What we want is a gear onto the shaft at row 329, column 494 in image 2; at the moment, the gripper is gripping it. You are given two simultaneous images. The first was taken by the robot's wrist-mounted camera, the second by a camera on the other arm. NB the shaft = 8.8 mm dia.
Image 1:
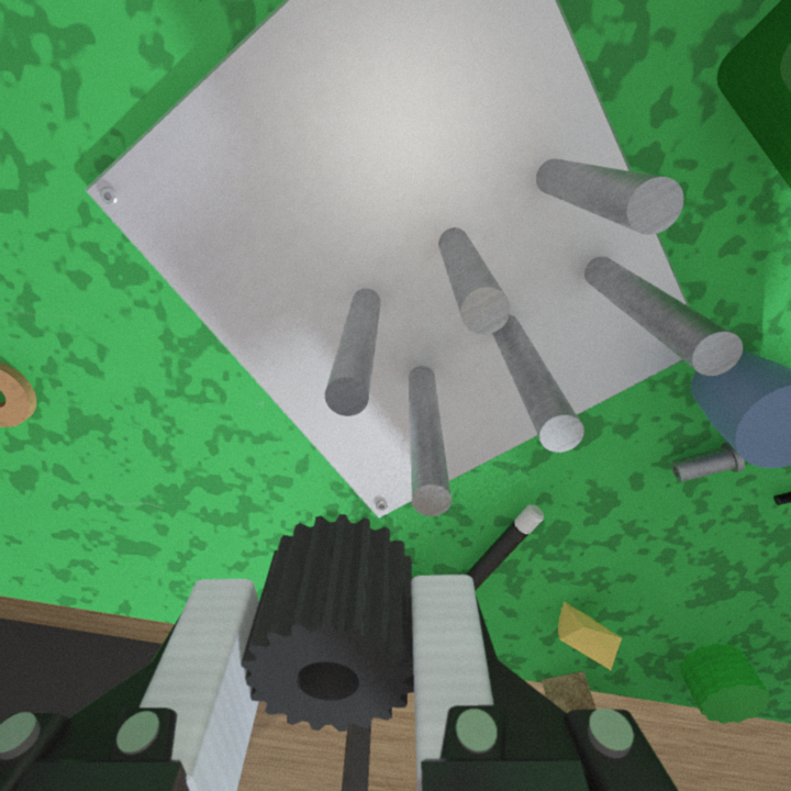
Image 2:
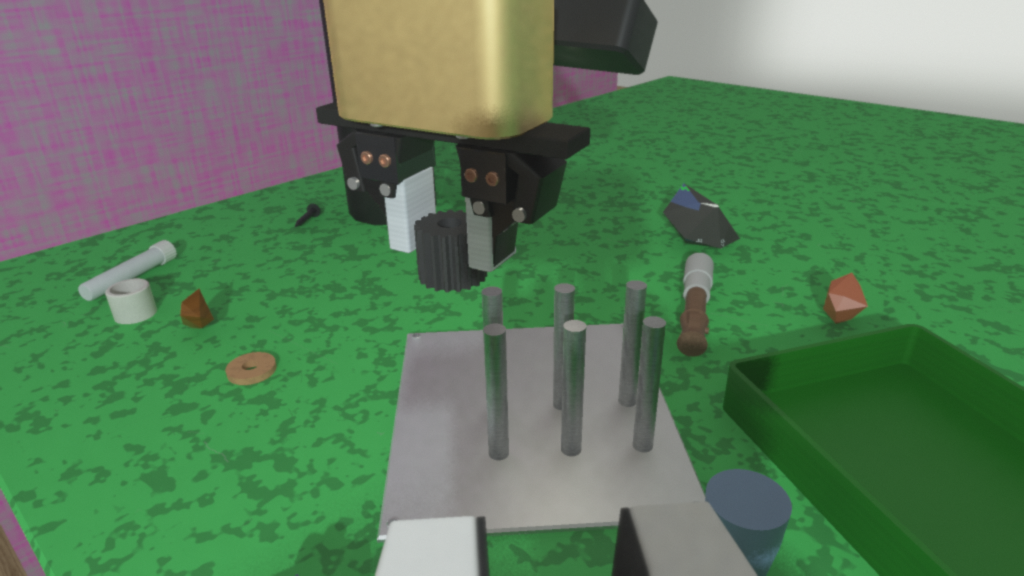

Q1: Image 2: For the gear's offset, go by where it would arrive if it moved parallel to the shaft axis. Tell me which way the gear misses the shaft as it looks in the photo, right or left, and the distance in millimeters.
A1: Left, 14.8 millimeters
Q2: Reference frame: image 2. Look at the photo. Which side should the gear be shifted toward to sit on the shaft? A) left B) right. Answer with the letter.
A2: B
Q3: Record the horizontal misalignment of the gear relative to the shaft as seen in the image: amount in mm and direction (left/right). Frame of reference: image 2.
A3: 14.8 mm left
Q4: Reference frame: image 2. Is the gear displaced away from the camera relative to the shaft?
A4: Yes
